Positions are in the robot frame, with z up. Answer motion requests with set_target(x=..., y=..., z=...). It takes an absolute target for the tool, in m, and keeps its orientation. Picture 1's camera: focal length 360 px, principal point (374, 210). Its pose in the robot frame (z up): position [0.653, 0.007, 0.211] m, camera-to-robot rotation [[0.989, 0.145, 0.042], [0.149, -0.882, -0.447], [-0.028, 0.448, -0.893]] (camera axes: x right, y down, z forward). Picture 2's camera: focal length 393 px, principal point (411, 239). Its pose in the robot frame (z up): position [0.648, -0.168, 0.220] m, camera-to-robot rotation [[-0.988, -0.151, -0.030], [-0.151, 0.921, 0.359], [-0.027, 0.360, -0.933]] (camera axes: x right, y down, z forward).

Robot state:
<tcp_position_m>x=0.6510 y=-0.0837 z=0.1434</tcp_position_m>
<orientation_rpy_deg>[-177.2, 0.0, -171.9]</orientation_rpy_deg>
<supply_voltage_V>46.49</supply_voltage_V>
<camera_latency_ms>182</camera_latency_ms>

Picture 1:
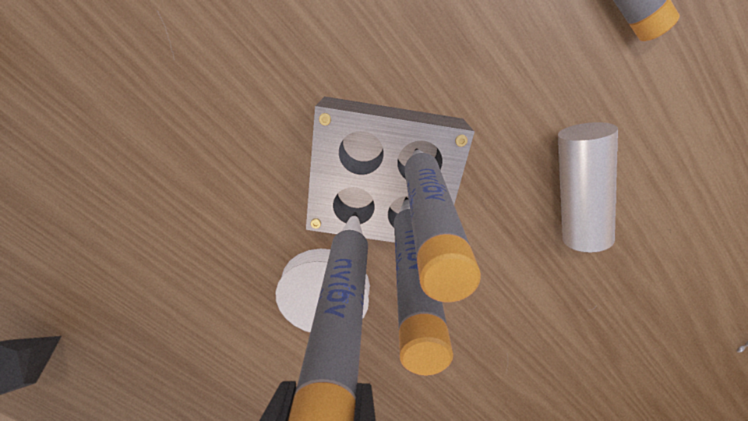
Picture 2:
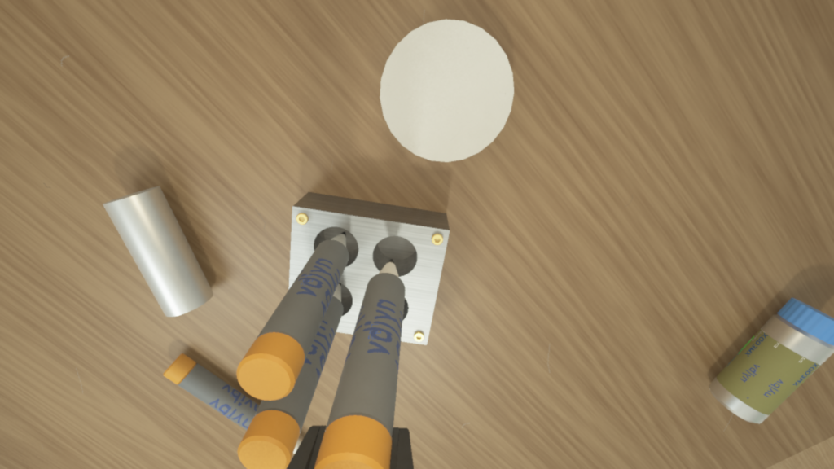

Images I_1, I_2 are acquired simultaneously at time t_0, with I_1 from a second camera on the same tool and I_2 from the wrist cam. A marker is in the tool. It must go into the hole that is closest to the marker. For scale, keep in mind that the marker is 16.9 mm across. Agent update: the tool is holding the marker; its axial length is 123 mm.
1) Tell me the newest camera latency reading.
182 ms
